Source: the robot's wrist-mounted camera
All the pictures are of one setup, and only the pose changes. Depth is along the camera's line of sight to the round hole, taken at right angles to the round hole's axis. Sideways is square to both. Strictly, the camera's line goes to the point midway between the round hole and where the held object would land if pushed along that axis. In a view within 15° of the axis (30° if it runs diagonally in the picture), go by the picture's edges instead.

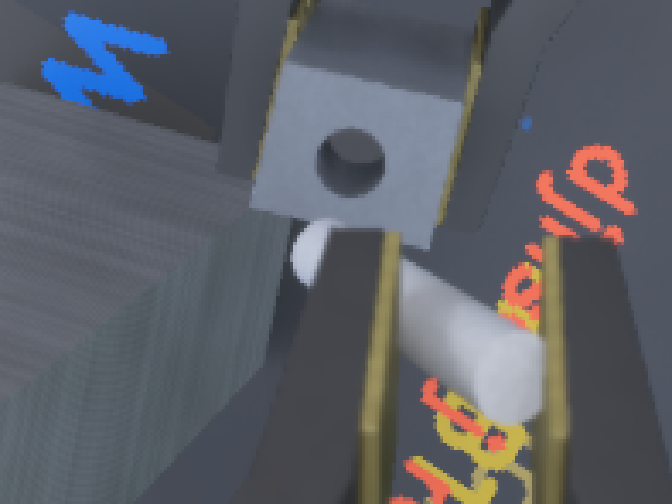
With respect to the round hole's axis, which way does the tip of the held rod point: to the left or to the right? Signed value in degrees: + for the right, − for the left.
-23

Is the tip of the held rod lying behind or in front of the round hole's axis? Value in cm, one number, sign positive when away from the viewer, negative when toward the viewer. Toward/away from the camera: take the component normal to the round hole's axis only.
0.2

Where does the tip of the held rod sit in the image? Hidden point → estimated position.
[325, 253]

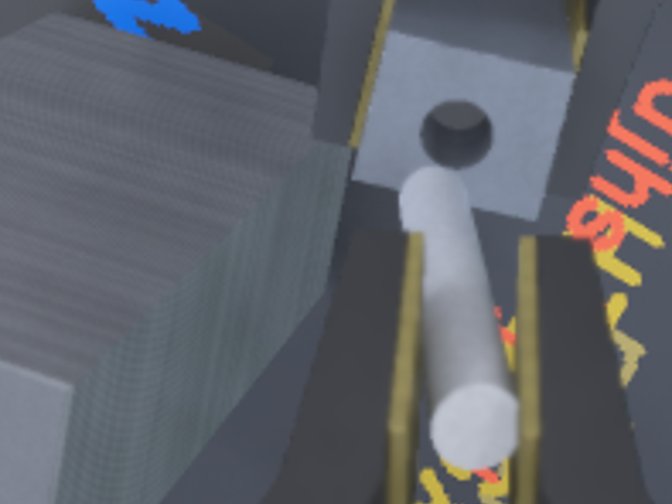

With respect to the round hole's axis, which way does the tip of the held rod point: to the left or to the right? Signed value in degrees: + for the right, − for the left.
-7

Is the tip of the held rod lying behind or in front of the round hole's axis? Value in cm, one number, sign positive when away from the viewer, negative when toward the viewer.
0.1

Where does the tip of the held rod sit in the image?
[433, 198]

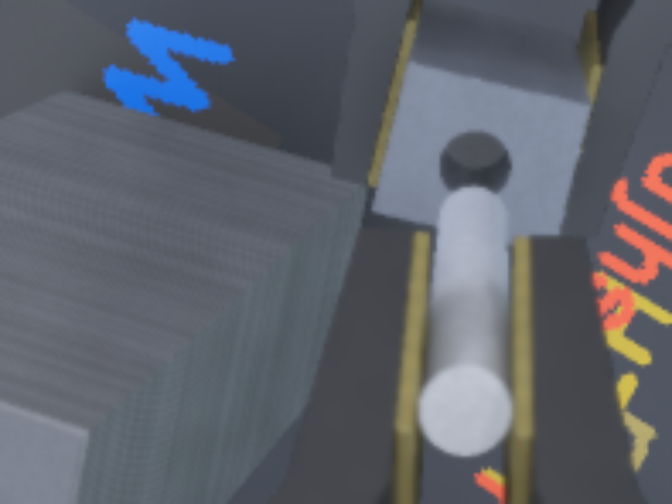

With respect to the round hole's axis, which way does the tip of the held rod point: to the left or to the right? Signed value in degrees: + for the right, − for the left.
0

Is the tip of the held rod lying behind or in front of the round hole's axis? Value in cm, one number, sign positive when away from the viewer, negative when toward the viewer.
0.0

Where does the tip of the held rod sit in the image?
[473, 219]

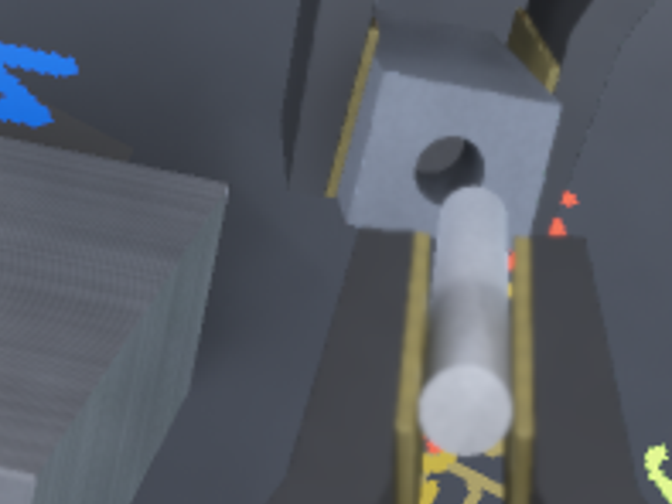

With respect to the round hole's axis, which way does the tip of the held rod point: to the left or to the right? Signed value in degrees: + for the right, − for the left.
10

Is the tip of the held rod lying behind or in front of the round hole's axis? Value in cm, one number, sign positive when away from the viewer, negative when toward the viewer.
-0.1

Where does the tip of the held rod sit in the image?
[473, 219]

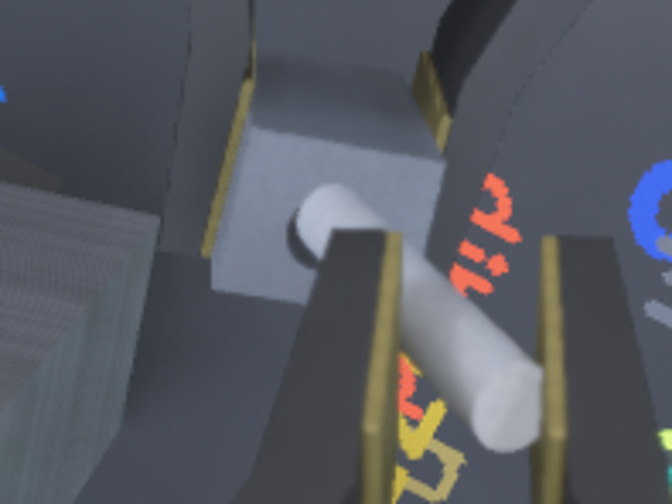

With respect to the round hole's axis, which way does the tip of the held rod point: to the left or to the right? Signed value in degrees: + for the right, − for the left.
-14

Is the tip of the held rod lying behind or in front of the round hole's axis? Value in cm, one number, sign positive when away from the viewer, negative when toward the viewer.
-0.5

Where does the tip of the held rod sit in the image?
[330, 217]

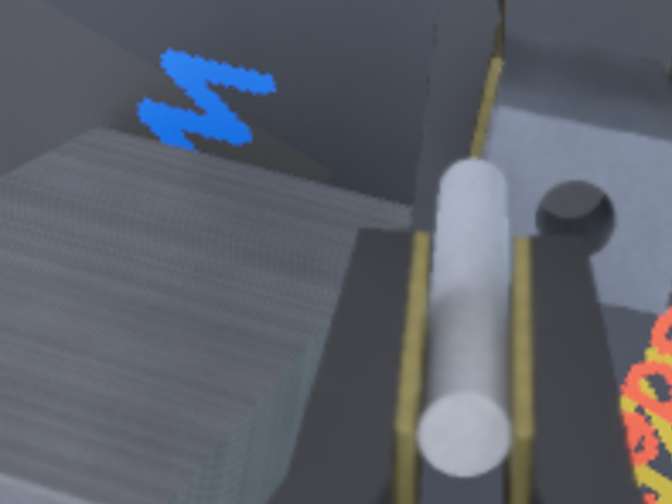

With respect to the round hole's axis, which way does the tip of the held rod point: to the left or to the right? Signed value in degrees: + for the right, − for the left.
1

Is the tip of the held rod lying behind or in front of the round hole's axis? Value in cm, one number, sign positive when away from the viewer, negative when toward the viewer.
-0.4

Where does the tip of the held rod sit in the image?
[473, 190]

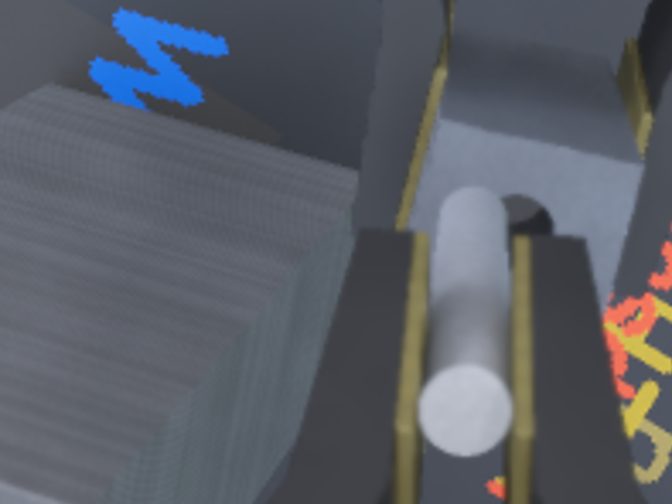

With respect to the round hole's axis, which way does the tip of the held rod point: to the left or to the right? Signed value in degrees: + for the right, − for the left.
1

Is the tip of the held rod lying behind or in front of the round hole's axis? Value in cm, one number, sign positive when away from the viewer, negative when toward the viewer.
-0.2

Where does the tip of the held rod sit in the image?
[473, 219]

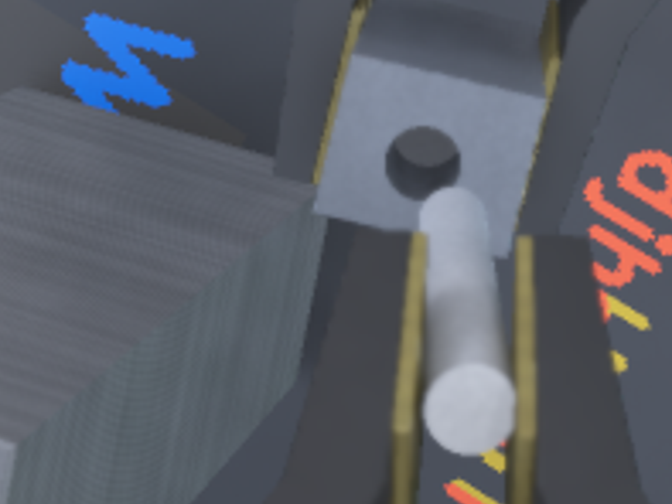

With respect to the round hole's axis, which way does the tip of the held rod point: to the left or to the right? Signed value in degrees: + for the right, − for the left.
-3

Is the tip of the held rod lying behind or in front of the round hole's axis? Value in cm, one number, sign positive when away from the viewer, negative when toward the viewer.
0.3

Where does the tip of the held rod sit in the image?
[452, 220]
